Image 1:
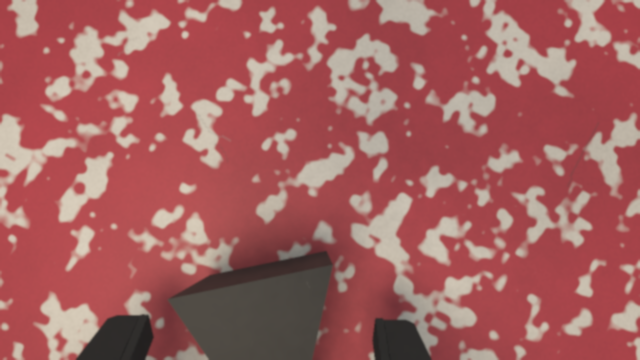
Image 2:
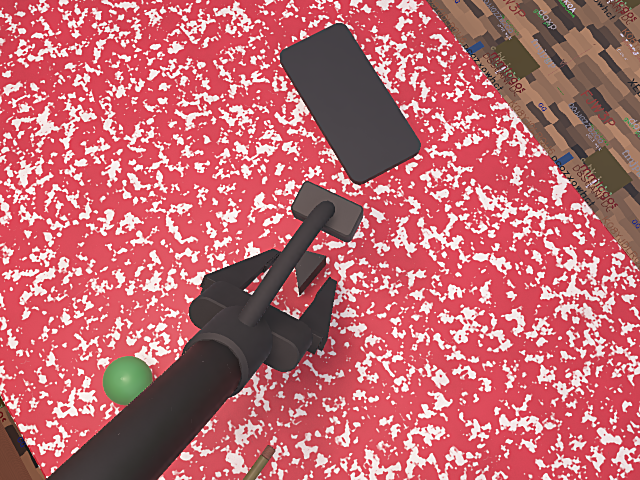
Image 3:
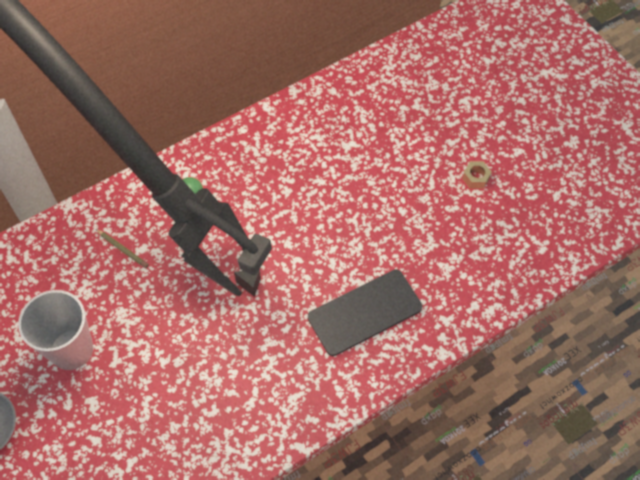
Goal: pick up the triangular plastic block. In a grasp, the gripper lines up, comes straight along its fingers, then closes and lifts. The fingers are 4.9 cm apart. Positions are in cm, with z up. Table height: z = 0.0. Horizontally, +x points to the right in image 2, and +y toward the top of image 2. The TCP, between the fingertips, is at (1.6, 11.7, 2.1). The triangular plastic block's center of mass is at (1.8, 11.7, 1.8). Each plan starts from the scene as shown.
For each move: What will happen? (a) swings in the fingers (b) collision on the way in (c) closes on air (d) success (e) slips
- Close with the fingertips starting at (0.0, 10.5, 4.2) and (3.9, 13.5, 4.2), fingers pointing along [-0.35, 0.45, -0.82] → c
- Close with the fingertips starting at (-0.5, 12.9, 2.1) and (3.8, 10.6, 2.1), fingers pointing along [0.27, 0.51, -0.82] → d
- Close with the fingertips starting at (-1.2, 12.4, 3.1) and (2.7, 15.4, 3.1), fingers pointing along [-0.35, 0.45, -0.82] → e
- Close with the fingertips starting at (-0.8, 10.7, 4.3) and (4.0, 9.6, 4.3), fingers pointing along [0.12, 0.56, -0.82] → c
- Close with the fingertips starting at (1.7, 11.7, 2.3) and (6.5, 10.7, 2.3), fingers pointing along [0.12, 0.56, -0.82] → b
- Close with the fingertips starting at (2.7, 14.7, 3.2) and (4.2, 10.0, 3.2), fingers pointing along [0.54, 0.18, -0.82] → e
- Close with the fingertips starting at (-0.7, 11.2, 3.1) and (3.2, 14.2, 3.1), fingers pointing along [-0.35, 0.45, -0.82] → e
